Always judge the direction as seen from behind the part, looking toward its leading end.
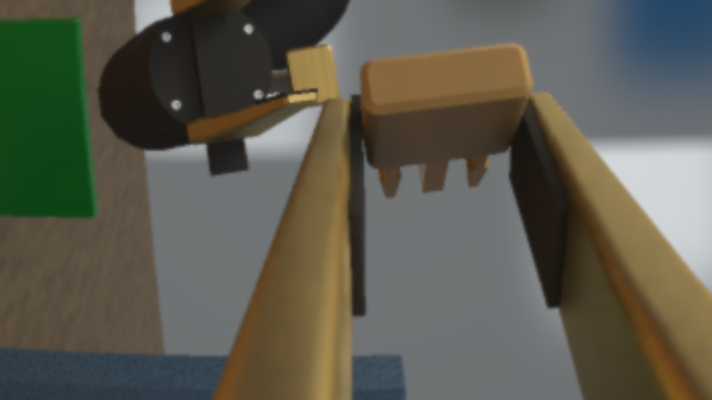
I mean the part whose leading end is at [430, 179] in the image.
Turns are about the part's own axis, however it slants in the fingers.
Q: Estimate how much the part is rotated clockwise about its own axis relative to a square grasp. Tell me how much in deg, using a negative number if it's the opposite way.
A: -6

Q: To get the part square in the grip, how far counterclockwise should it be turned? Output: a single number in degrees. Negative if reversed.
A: -6
